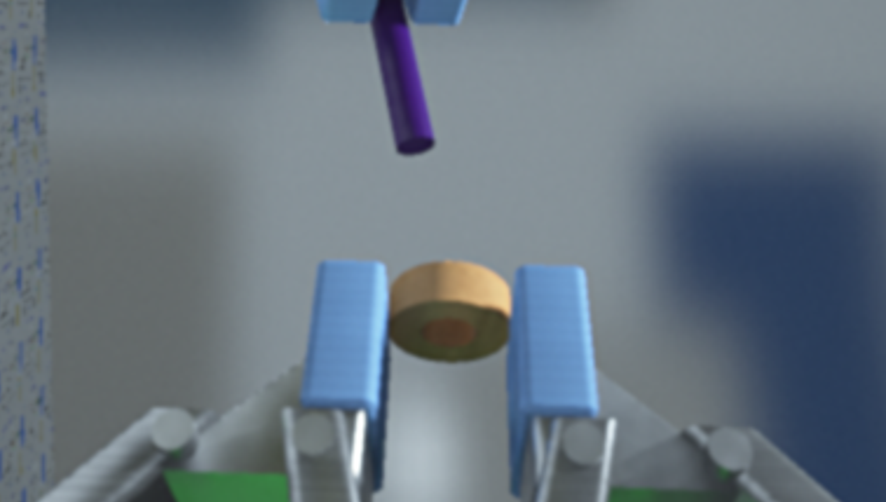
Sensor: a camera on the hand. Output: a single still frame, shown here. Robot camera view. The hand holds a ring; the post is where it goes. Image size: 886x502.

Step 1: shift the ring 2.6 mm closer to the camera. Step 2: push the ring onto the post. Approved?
No. That move goes the wrong way. Swing the ring's rear end 11 degrees right and 15 degrees farther from the camera, pivoting on its leading end. Shift the ring 2.6 mm farther from the camera. Then slide it straight on.
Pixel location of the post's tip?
(415, 146)
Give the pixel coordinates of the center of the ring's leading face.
(449, 293)
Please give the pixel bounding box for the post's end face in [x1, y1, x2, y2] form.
[395, 136, 435, 155]
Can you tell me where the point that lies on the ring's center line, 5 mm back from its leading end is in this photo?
(448, 326)
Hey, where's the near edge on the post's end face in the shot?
(413, 137)
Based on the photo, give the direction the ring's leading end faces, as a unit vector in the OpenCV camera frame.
[0.05, -0.71, 0.70]
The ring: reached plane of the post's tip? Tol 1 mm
no
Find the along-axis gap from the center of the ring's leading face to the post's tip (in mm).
24.1 mm
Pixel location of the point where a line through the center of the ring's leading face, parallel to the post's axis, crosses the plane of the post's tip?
(415, 138)
